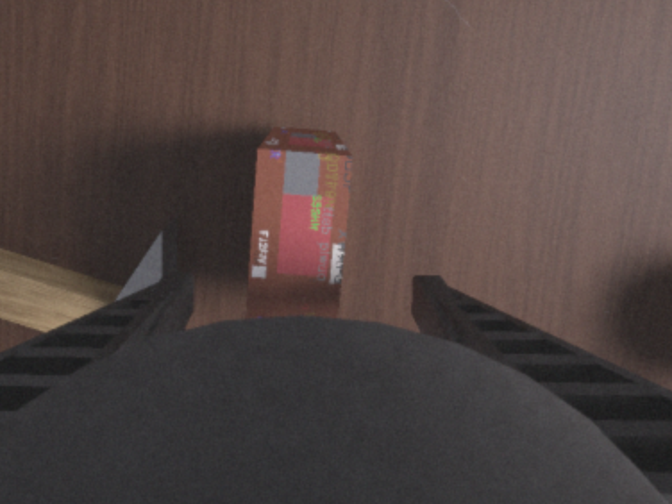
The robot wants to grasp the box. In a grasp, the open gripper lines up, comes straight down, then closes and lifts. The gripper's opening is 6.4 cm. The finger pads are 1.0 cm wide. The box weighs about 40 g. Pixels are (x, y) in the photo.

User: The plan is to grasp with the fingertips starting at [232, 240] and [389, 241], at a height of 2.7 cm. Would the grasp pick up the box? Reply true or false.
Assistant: true
